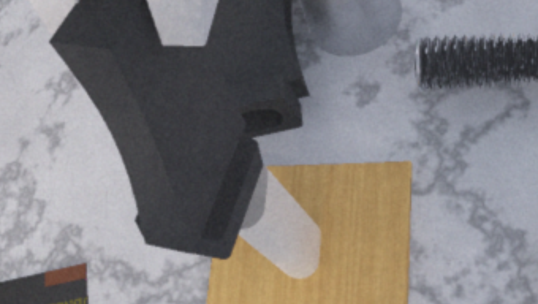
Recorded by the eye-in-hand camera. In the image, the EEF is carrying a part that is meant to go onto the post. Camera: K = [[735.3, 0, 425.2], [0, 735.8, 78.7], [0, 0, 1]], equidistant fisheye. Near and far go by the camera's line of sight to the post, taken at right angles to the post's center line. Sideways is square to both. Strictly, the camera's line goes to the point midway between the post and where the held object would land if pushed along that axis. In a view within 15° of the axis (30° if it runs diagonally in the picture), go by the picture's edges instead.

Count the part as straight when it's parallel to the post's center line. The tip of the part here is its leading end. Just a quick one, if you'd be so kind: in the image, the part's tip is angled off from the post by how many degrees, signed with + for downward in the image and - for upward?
+17°
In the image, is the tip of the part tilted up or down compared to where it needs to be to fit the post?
down
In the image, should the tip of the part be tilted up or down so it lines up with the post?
up
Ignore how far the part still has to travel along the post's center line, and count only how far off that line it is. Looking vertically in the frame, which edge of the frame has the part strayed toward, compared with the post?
The bottom edge
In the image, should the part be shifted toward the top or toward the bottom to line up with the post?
Toward the top
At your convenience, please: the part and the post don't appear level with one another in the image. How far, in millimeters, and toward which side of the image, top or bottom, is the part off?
Toward the bottom, 9.2 mm
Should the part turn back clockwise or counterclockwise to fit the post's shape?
counterclockwise
